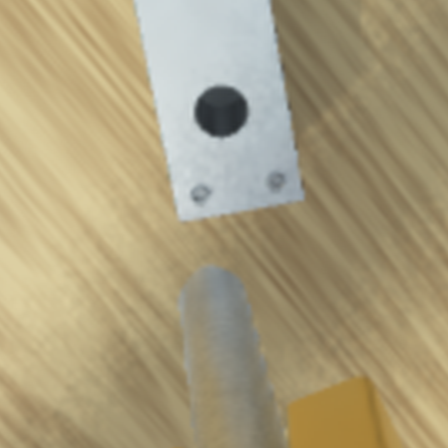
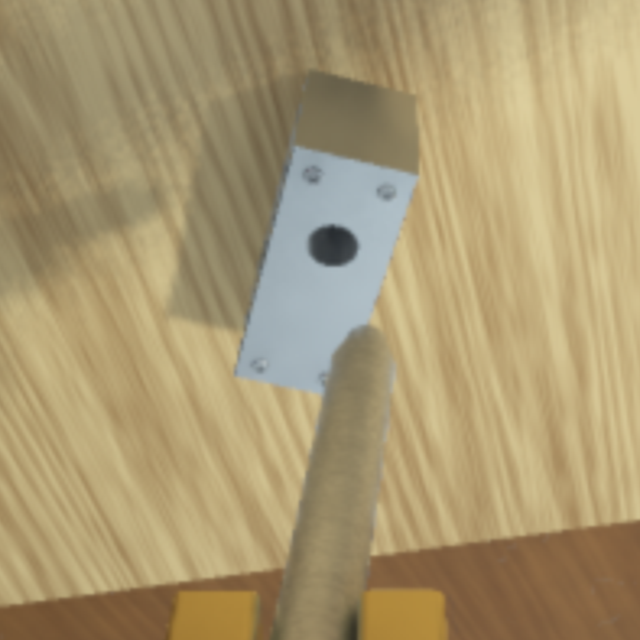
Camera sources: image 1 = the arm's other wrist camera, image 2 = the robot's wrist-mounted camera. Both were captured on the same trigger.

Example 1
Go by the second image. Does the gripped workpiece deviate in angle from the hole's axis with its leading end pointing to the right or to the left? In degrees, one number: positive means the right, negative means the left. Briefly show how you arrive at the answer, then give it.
Leading end at (367, 339)
50 mm back along its center line: (319, 609)
If it were straight, that would be at (352, 612)
The difference has a component of 32.9 px to the left
At about 7.92 px/mm, that's 32.9 / 7.92 = 4.2 mm
Its tail end leans asin(4.2 / 50) = 5° that way, so its leading end points to the right
Answer: +5
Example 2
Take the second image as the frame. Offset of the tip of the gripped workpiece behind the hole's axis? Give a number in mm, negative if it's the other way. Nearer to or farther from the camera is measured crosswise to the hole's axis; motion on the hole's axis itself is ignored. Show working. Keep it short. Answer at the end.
The second image: leading end at (367, 339), hole at (332, 246)
The first image: leading end at (210, 283), hole at (221, 111)
Let g be the gap along the axis, d the offset away from the second image's camera, and s the offset to the right in the second image
s ≈ 8.0 mm
In the second image it looks 15.1 mm out along the axis: 0.6 g + 0.8 d - 0.02 s = 15.1
In the first image it looks 28.1 mm out along the axis: 0.29 g - 0.91 d + 0.29 s = 28.1
Solving: g = 44.4 mm, d = -14.2 mm
Answer: -14.2
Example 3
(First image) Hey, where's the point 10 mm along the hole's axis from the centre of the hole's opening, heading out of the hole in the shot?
(222, 126)
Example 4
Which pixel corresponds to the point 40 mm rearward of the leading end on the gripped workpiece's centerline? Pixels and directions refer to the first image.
(235, 417)
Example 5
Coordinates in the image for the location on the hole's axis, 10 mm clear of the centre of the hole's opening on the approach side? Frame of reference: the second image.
(329, 275)
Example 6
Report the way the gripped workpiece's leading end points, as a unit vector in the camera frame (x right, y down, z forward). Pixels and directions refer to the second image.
[0.09, -0.47, 0.88]
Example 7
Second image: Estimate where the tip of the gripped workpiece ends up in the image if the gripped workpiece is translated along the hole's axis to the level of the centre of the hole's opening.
(374, 194)
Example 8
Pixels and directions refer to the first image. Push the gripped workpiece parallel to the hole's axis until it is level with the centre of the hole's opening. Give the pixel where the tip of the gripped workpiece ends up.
(209, 186)
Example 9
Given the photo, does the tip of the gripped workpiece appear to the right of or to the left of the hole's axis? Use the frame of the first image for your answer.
Left
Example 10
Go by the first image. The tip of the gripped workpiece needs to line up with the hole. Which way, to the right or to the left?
Right
